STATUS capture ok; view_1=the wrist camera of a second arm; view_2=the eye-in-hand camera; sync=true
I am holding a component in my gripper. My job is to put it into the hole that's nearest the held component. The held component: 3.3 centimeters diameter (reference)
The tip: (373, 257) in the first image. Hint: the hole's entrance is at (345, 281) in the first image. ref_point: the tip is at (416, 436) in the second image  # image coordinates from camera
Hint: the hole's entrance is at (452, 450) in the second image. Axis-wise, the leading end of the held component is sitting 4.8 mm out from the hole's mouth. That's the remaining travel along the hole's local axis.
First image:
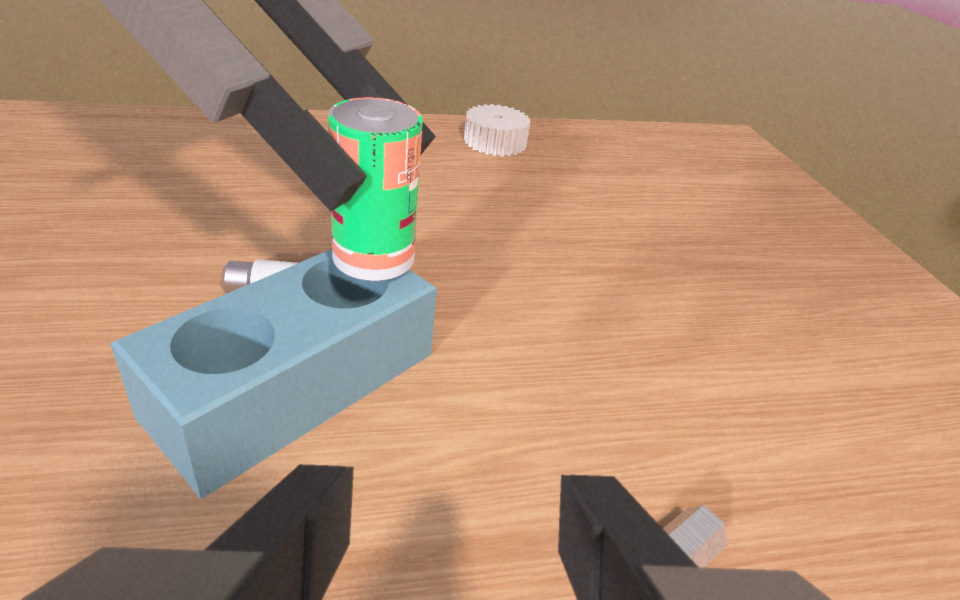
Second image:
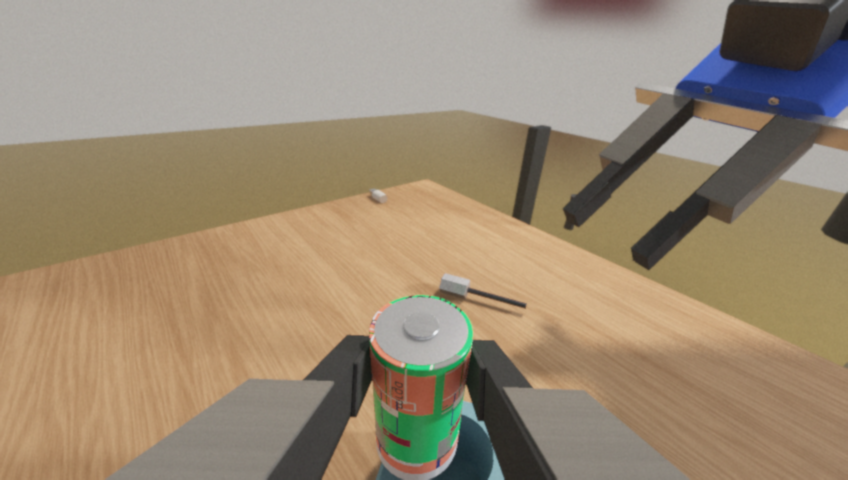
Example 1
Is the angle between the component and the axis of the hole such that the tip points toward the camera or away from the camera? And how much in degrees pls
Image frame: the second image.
0°
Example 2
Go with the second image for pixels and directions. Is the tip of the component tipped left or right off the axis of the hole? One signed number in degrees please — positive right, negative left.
0
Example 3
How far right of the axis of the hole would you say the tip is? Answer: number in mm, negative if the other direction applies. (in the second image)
-15.2
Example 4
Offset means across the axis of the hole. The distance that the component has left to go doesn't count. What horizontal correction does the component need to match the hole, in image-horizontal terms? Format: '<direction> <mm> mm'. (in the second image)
right 15.2 mm
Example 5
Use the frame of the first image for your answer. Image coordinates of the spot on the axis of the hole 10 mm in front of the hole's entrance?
(345, 261)
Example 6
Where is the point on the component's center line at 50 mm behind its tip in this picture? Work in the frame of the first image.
(375, 143)
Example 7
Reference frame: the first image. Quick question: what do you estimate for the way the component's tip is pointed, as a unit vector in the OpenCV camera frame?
[-0.12, 0.79, 0.60]
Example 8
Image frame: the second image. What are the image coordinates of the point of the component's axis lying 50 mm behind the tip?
(420, 351)
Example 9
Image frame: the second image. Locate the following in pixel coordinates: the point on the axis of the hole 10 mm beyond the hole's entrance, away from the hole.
(454, 436)
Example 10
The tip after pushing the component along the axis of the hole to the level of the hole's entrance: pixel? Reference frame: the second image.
(416, 443)
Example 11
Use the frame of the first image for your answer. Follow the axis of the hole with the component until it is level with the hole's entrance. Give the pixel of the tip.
(373, 266)
